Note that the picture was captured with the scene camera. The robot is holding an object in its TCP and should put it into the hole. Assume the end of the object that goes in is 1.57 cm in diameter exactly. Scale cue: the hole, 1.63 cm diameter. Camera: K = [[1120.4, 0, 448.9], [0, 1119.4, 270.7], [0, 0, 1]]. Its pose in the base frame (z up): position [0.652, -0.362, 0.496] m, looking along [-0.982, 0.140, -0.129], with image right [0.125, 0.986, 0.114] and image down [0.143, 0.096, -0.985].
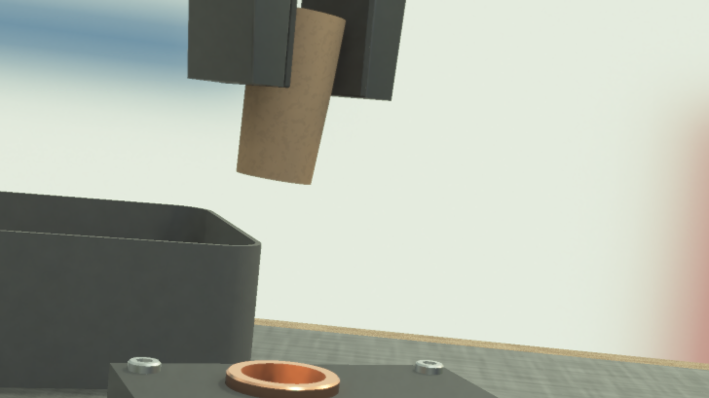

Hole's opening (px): (283, 373)
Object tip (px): (273, 178)
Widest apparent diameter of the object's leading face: 76 px
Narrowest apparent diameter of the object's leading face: 5 px
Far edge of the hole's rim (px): (284, 363)
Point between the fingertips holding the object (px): (291, 90)
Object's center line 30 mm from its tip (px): (300, 17)
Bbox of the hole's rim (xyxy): [241, 363, 326, 384]
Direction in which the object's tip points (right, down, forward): [-0.18, 0.98, 0.11]
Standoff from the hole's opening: 37.1 mm
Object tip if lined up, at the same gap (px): (302, 181)
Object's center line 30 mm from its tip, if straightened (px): (289, 15)
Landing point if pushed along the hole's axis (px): (255, 371)
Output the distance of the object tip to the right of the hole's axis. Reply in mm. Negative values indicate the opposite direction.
-5.4
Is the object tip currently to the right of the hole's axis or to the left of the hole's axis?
Left
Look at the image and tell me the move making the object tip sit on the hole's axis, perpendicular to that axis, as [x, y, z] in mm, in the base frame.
[-0.3, 5.4, 0.0]
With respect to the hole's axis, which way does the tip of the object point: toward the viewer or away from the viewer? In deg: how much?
0°
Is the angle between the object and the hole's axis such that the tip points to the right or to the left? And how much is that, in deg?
Left, 4°
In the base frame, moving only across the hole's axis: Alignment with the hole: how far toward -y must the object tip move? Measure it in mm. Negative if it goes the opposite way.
-5.4
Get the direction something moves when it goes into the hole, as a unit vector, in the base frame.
[0.00, 0.00, -1.00]
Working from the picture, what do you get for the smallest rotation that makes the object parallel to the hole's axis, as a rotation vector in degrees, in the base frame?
[4, 0, 0]
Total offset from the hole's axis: 5.4 mm
